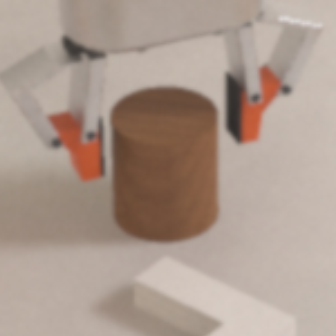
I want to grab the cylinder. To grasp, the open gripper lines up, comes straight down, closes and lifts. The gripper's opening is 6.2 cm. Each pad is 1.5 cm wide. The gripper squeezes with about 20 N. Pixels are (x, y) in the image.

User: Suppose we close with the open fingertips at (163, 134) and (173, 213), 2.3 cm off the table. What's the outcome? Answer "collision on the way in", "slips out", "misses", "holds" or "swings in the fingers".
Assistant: holds
